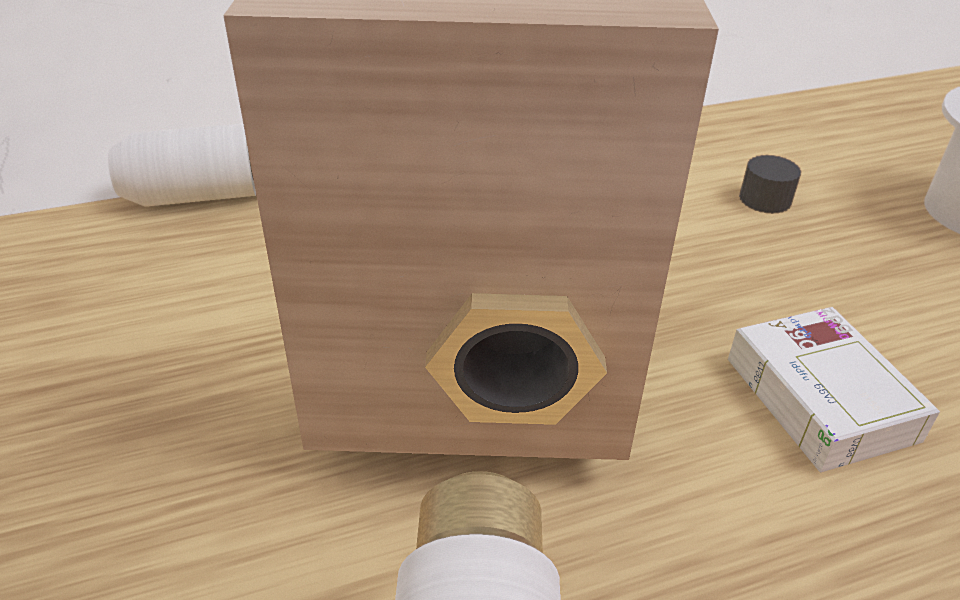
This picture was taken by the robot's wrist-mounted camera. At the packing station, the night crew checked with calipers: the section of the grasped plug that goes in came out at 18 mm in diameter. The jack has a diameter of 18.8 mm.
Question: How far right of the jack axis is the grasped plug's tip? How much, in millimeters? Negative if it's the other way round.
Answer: -5
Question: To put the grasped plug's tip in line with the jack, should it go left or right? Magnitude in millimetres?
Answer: 5 mm right
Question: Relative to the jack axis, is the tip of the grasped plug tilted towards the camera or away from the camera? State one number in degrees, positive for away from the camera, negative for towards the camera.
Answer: 0
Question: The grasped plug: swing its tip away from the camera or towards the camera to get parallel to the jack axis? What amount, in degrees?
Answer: 0°
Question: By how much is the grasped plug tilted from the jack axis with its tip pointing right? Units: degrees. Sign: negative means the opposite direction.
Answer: 0
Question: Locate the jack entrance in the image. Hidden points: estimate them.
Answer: [516, 370]
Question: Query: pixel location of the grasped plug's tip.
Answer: [481, 497]
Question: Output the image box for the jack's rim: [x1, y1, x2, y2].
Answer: [463, 330, 569, 406]
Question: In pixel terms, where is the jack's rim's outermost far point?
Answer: [515, 406]
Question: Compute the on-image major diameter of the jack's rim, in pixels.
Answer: 106
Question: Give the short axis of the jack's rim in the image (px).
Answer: 75
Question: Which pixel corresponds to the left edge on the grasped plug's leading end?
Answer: [439, 497]
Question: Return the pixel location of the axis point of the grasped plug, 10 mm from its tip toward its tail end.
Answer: [479, 556]
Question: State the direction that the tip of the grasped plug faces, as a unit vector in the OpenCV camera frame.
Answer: [0.03, -0.64, 0.77]
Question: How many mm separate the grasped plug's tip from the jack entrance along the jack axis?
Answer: 28 mm
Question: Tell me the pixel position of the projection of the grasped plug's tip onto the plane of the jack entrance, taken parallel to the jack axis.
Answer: [484, 369]
